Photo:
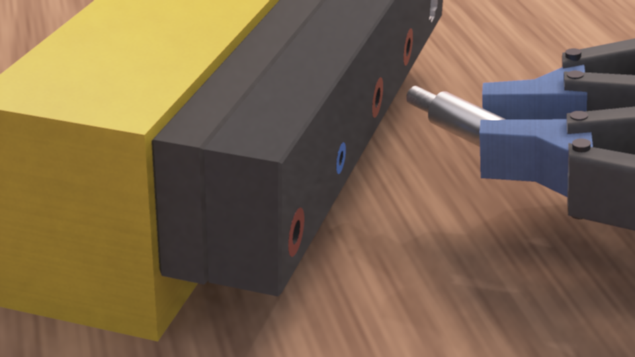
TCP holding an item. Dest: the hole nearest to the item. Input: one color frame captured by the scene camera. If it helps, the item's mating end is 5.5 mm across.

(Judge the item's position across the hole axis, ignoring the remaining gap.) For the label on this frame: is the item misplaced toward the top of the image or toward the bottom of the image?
Top
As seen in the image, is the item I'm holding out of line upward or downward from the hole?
upward
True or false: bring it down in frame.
True
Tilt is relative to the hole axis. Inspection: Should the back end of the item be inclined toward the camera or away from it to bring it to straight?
The back end should be inclined 26° away from the camera.
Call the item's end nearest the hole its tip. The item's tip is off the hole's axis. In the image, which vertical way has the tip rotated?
Up
